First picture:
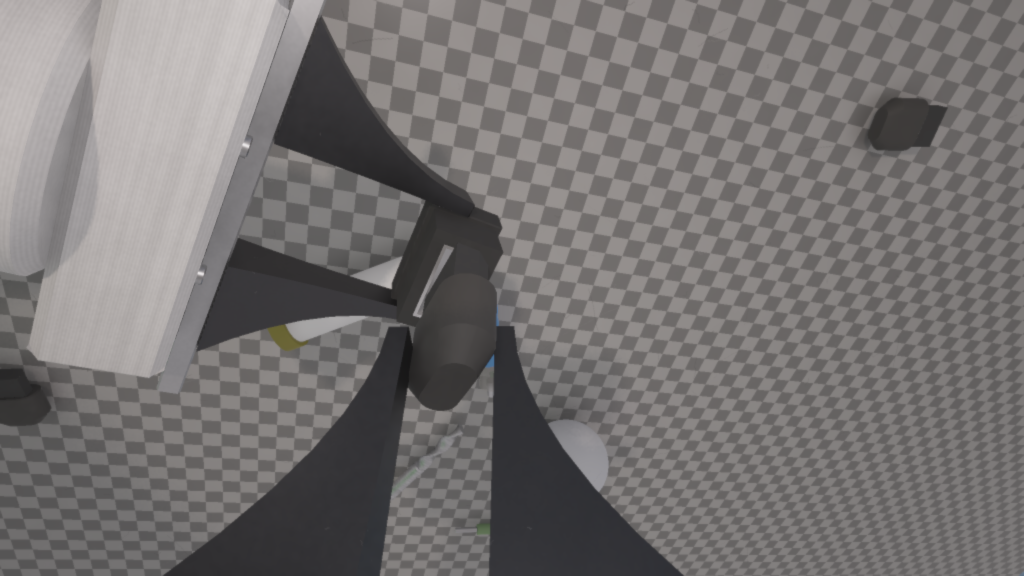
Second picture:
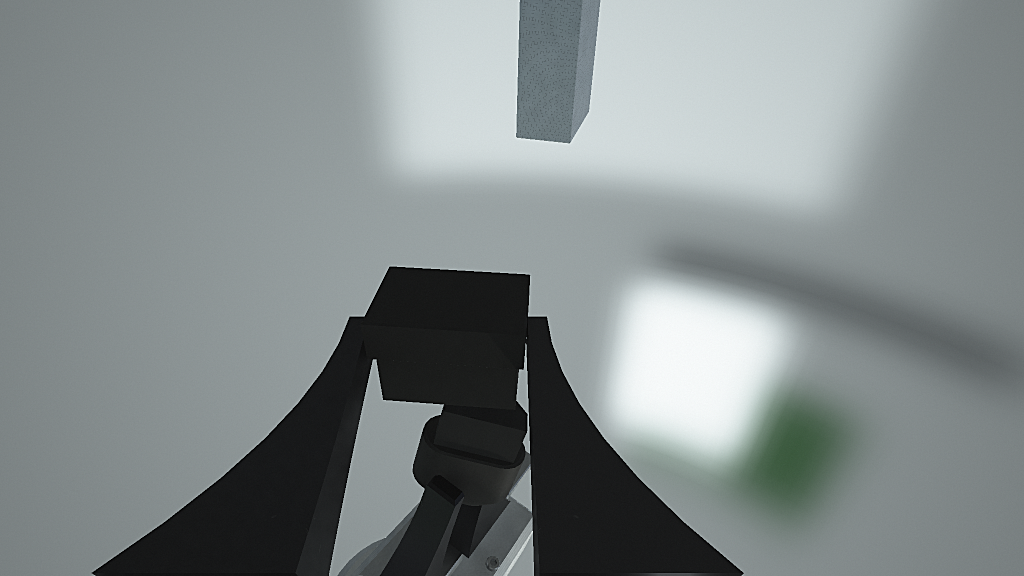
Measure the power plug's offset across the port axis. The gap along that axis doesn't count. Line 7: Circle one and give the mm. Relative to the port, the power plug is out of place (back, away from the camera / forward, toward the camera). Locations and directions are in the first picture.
Forward, toward the camera, 7.7 mm
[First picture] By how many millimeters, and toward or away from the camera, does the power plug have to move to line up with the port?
7.7 mm away from the camera.
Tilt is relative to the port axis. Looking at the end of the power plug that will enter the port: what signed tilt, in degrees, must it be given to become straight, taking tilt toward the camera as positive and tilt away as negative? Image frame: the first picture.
-11°
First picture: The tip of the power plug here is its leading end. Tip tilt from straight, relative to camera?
11° toward the camera.
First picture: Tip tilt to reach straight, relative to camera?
11° away from the camera.
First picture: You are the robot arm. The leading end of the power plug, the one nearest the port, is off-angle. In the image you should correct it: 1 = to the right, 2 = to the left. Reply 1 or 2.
2
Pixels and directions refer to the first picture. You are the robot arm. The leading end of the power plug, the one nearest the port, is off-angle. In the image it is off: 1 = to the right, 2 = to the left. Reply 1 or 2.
1
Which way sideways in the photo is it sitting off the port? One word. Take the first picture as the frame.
right
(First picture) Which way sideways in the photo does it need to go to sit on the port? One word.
left
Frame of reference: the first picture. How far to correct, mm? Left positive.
2.9 mm
